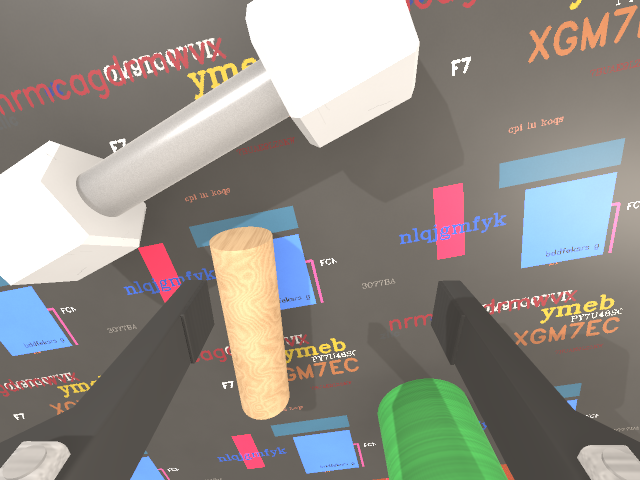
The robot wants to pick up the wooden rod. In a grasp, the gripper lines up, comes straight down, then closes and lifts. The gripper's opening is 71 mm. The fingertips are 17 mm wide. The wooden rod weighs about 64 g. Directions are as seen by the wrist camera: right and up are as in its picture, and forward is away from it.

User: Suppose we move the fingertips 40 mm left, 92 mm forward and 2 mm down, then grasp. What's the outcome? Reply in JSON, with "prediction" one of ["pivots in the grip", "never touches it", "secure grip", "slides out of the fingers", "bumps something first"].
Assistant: {"prediction": "secure grip"}

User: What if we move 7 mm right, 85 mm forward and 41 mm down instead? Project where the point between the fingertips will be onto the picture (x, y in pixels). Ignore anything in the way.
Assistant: (333, 342)

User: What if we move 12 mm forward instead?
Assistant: (322, 296)
